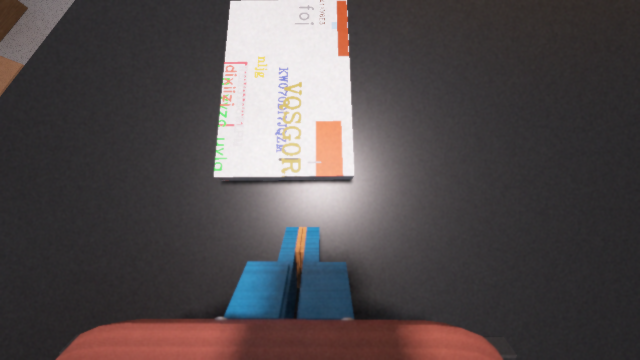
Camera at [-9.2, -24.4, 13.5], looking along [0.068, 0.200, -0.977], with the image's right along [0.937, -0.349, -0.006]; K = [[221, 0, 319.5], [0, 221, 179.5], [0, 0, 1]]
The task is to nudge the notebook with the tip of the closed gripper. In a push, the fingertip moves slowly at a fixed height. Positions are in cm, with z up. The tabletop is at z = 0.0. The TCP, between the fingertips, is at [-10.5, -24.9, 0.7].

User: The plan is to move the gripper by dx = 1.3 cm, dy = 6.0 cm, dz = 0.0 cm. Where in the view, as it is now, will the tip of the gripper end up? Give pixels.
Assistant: [291, 141]

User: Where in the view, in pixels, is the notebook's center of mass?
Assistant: [287, 85]

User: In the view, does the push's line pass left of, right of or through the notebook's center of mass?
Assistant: Through it

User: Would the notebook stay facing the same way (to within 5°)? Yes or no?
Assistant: Yes
